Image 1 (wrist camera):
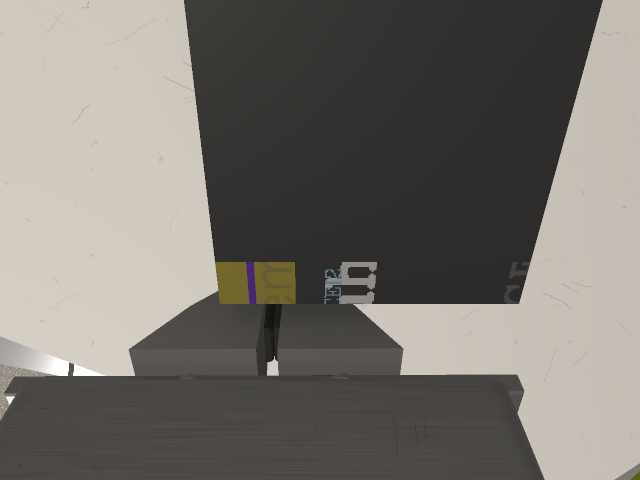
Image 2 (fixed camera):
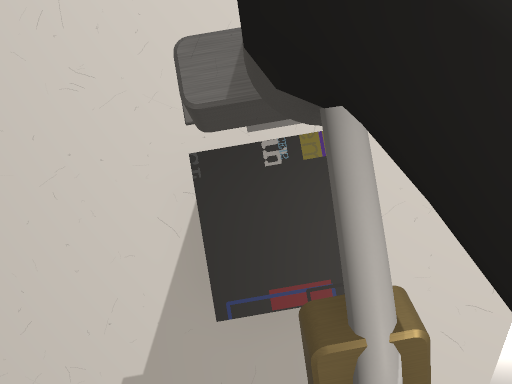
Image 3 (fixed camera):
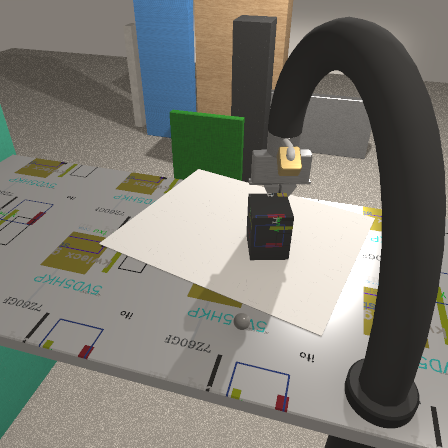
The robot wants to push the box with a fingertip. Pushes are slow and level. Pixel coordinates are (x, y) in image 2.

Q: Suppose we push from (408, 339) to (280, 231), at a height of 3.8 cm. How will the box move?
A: It slides along with almost no turn.
